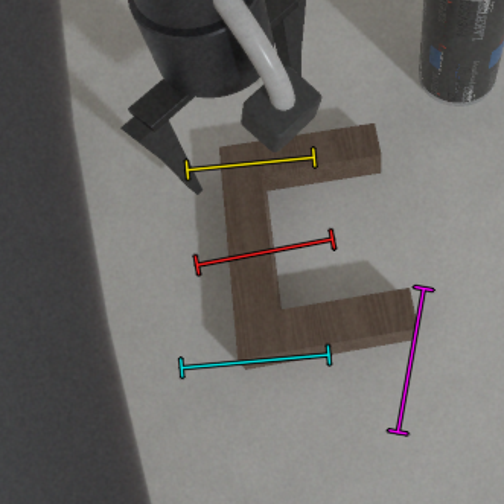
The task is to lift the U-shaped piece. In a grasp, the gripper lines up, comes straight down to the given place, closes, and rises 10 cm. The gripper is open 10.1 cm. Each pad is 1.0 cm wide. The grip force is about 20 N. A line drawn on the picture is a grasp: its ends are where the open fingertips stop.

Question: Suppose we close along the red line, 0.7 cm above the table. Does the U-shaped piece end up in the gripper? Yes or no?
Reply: Yes
